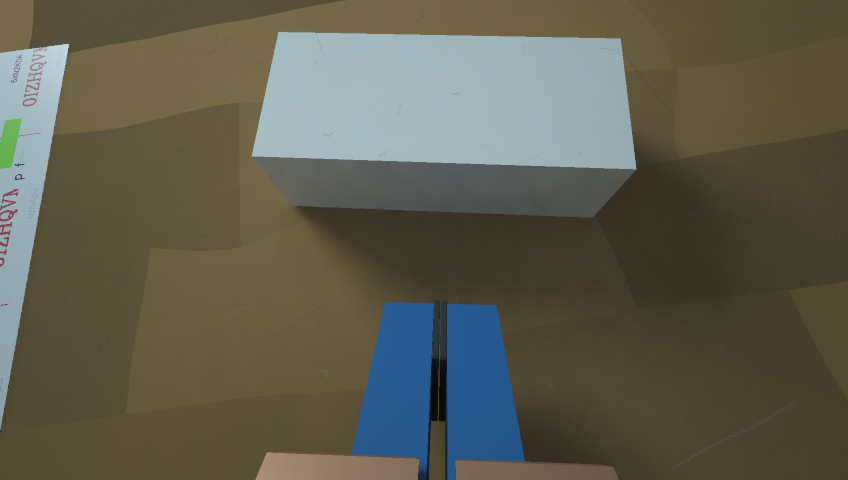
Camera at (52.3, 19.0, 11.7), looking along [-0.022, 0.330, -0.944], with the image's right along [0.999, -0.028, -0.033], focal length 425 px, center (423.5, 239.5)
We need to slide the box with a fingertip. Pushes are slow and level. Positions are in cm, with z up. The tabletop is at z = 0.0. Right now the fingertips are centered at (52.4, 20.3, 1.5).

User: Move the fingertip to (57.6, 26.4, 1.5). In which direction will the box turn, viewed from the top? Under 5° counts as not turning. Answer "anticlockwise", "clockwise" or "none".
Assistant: anticlockwise

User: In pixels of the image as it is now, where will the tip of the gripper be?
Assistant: (618, 104)

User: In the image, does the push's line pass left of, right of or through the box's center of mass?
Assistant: Right of it

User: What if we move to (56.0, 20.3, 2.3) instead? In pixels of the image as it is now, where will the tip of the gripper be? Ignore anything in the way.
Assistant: (610, 318)
